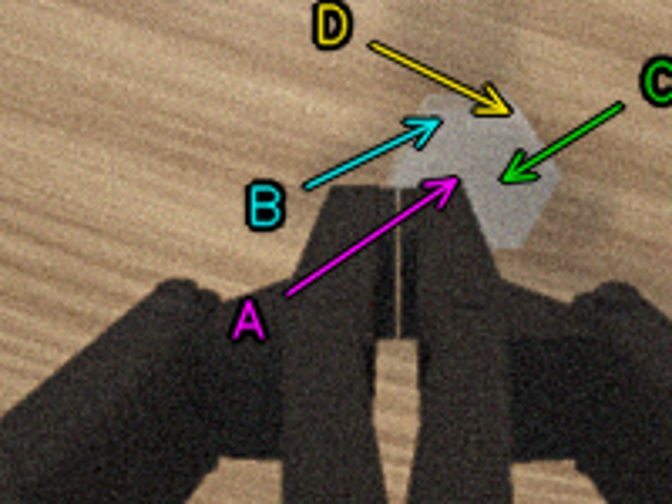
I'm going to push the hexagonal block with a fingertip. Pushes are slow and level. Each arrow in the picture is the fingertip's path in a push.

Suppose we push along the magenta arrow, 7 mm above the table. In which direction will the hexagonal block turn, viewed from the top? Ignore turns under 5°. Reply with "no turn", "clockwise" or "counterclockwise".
no turn
